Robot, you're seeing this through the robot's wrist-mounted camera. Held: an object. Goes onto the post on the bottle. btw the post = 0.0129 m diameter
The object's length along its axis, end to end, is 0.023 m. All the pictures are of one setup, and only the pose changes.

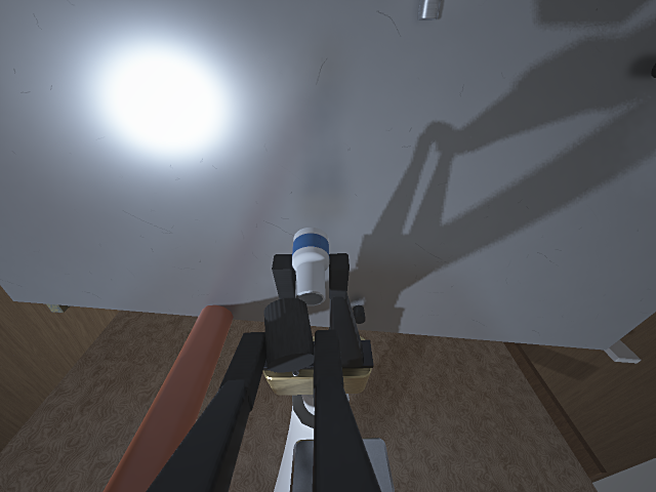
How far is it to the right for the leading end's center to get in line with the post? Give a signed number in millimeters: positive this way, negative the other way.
10.2

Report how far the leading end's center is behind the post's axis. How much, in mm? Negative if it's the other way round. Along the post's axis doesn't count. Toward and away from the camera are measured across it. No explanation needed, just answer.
5.6

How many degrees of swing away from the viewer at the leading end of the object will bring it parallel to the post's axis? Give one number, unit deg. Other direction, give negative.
-3

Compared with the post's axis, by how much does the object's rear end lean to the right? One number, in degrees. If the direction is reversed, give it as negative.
10
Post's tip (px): (310, 299)

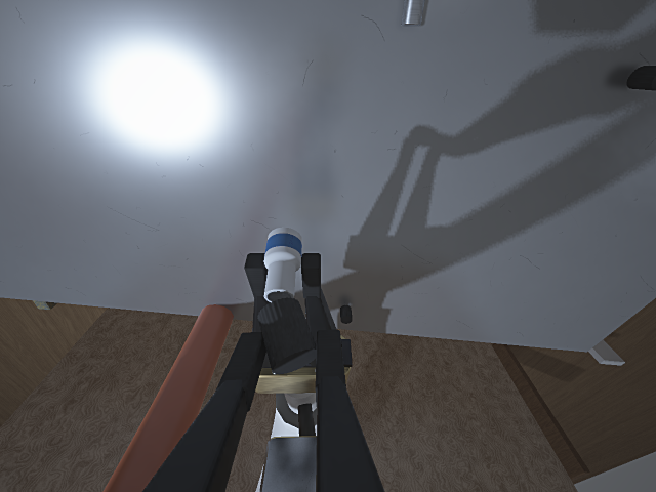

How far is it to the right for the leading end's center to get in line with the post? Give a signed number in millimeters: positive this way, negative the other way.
-0.6

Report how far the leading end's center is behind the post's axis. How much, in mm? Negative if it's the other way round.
2.7

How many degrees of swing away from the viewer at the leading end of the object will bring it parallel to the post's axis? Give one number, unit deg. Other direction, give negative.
-5

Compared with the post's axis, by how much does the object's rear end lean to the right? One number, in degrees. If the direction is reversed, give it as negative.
21
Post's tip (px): (279, 297)

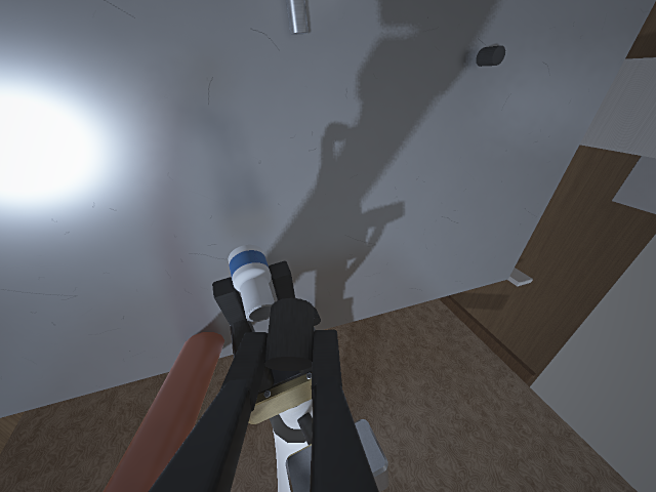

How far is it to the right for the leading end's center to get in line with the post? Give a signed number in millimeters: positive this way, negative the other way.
-12.9

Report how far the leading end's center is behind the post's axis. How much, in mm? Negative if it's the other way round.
-1.2

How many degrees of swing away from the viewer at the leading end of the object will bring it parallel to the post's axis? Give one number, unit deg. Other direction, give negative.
1

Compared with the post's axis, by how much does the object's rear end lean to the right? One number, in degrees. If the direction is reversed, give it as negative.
-21
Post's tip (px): (261, 313)

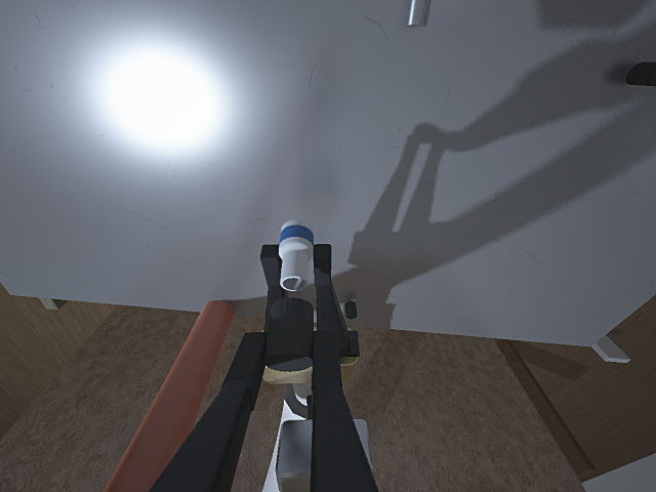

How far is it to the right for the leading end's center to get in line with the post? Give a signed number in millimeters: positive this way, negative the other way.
0.1

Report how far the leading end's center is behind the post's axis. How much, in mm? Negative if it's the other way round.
0.2

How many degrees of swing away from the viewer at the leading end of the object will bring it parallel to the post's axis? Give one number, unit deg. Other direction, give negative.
-4

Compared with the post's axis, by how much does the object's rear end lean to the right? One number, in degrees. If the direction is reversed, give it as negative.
0
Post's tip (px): (294, 284)

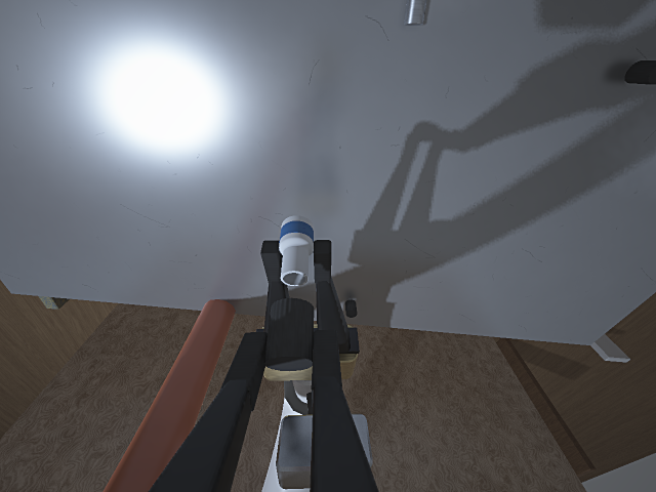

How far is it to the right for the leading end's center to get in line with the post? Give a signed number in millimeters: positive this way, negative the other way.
0.0

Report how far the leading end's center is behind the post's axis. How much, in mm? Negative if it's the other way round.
0.0

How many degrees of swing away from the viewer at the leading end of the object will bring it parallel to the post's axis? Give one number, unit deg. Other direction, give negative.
0

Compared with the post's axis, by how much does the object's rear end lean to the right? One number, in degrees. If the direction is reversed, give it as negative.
0
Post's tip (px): (294, 279)

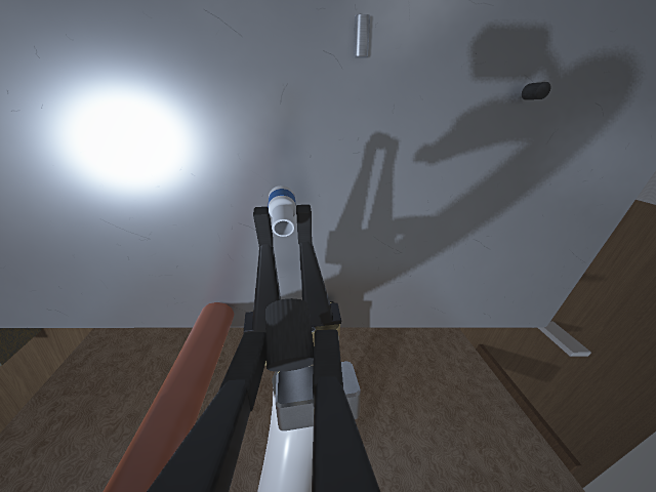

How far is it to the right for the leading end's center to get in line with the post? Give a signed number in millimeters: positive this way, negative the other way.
0.0

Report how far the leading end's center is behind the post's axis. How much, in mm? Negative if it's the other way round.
0.1

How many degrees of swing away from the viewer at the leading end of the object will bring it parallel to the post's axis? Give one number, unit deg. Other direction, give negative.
10

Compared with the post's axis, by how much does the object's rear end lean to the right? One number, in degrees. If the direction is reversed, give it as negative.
1
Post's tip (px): (283, 228)

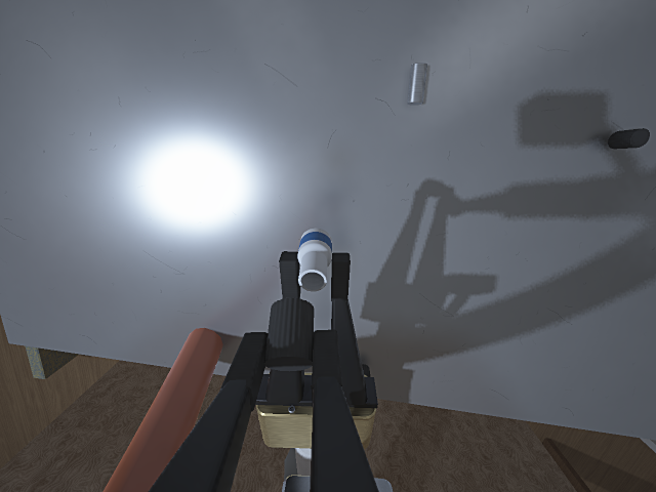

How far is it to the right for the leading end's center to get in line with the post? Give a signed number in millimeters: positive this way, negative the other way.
7.2

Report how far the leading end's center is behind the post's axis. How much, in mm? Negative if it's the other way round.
7.4

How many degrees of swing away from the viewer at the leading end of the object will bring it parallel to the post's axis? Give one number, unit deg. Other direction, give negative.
17

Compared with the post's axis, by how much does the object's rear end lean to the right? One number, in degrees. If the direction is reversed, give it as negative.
5
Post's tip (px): (312, 281)

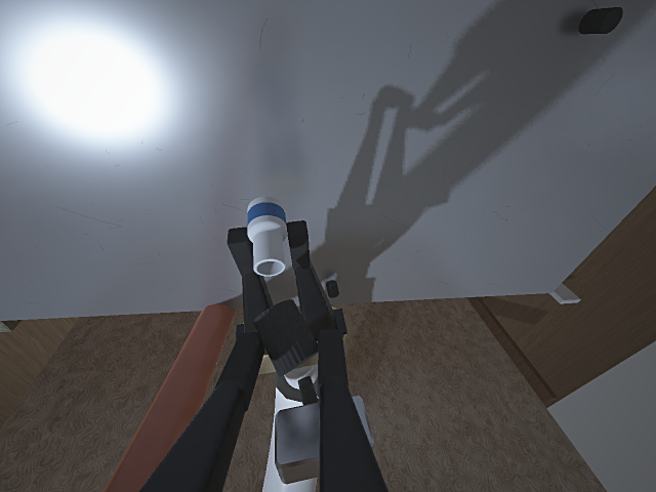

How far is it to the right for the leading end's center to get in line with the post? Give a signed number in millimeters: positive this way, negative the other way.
-0.7

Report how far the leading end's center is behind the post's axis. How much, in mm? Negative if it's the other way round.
10.8

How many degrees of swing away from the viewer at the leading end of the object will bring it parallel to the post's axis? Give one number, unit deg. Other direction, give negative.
8

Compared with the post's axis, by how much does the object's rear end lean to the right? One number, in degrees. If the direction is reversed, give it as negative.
23
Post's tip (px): (269, 268)
